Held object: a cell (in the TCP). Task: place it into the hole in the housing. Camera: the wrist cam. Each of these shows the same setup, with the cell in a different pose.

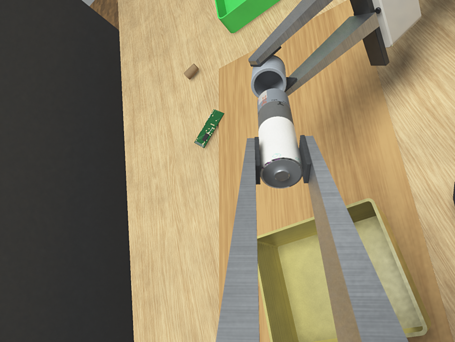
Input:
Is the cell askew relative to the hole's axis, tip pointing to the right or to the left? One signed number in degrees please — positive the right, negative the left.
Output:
-3

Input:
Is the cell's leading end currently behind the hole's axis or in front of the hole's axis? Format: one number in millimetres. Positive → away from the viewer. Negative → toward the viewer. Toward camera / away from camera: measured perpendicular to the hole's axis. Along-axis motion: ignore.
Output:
0

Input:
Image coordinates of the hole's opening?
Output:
[268, 85]

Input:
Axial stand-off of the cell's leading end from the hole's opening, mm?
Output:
26 mm

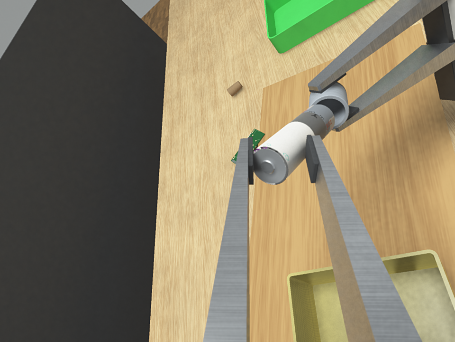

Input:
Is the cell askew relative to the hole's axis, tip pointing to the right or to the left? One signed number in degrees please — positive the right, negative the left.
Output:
19

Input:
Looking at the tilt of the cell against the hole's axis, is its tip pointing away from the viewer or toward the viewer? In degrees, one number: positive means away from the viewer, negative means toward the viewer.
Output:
10

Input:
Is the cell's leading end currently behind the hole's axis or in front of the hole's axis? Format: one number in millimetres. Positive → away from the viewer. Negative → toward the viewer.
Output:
1

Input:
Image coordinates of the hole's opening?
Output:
[328, 113]

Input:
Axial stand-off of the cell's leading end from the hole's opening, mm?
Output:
7 mm

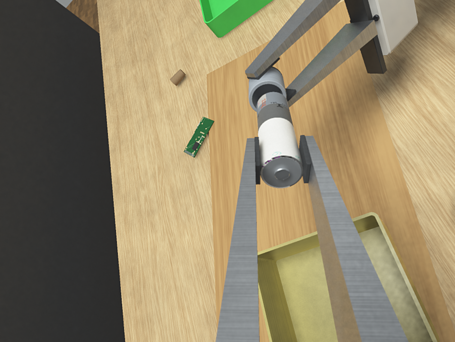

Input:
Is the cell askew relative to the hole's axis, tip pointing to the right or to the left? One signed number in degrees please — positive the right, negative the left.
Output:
-1

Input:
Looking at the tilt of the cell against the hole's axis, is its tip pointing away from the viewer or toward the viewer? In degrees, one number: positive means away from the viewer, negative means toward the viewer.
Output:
3

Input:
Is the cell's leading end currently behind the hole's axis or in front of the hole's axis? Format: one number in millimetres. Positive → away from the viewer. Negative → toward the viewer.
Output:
2

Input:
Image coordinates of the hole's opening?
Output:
[267, 98]

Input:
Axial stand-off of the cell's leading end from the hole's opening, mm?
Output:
9 mm
